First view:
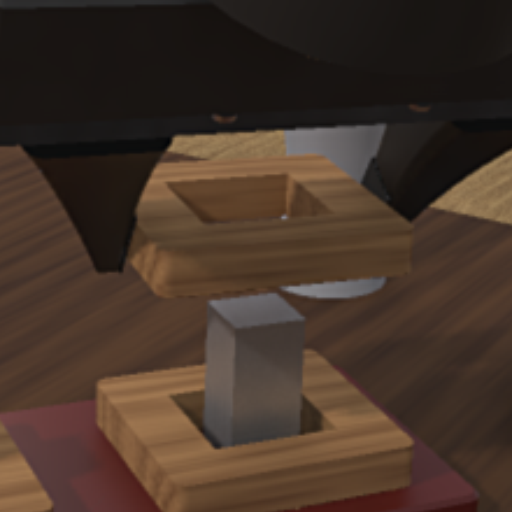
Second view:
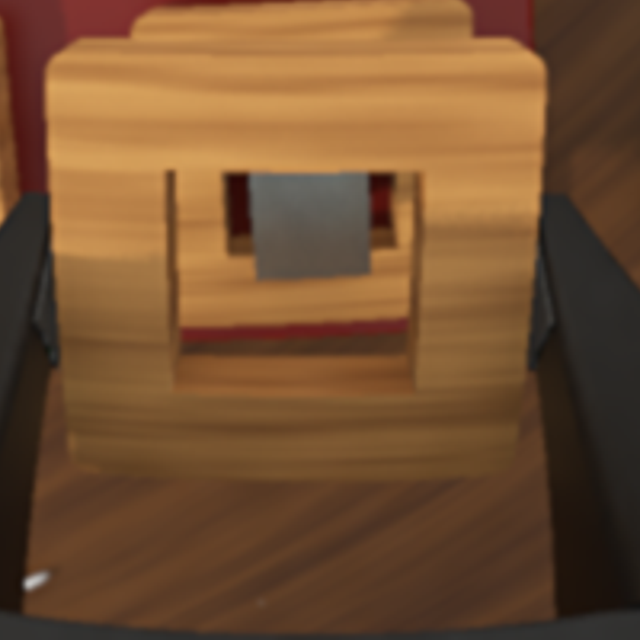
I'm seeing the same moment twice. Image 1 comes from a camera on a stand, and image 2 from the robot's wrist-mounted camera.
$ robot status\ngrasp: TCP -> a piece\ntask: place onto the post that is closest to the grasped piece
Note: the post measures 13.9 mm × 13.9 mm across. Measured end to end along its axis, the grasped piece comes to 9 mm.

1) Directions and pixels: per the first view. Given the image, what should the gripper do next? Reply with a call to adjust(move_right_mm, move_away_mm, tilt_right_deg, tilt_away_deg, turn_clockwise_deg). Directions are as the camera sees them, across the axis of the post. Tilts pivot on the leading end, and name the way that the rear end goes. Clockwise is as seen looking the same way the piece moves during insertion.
adjust(2.3, -0.7, 0, 0, -3)
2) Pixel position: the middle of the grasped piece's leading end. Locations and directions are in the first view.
(246, 242)
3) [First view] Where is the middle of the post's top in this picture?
(256, 310)
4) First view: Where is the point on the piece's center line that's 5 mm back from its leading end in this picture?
(247, 216)
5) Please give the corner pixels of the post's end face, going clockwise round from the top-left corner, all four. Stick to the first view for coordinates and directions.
(207, 301), (275, 292), (305, 319), (235, 328)
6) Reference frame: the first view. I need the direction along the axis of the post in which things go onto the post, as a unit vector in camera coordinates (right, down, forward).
[-0.07, 0.95, 0.30]
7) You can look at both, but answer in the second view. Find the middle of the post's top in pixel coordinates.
(311, 226)
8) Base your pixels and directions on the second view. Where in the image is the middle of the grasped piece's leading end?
(294, 257)
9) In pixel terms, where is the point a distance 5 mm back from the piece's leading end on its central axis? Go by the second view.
(294, 275)
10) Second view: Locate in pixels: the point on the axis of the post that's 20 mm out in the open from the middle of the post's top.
(313, 295)
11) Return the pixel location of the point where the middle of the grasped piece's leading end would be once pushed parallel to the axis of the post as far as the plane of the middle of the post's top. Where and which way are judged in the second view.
(294, 215)
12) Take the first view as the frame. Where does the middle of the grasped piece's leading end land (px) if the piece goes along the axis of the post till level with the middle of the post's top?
(243, 308)
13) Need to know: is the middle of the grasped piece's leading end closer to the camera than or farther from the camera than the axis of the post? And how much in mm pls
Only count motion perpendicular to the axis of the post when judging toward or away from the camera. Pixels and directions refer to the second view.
closer, 1.5 mm
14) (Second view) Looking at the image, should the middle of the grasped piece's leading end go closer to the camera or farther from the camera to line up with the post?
farther
